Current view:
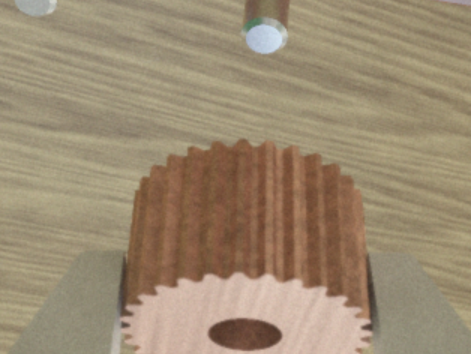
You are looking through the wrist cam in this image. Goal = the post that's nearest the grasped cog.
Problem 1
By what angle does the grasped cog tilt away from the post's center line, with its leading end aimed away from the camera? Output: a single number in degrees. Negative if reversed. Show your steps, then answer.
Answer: If it were straight, the grasped cog would be seen about 50° from end-on
It's seen about 57° from end-on
Its rear end leans 57 - 50 = 7° away from the camera, so its leading end points toward the camera
=> -7
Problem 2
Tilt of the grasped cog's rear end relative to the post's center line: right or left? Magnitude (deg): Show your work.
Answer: Leading end at (247, 208)
10 mm back along its center line: (246, 276)
If it were straight, that would be at (241, 271)
The difference has a component of 5.0 px right
At about 8.19 px/mm, that's 5.0 / 8.19 = 0.6 mm
Its rear end leans asin(0.6 / 10) = 3° that way, so its leading end points left
=> 3° right
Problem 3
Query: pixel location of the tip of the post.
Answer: (263, 39)
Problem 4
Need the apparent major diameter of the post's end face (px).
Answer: 36
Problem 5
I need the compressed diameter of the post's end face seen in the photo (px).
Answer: 28
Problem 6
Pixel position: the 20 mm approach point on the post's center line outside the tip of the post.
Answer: (255, 127)
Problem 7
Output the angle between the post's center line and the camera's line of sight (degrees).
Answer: 39
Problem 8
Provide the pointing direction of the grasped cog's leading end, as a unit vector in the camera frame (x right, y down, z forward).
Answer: [0.05, -0.77, 0.63]
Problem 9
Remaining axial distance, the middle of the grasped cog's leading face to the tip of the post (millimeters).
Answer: 35.3 mm
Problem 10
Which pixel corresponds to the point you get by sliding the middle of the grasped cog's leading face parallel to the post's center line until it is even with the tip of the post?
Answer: (263, 38)
